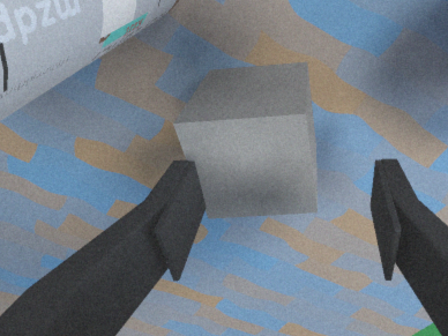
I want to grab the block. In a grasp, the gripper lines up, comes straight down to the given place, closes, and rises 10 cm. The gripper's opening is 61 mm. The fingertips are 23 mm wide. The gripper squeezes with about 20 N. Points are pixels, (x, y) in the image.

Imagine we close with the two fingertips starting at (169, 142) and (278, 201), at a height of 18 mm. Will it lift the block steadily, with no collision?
No.
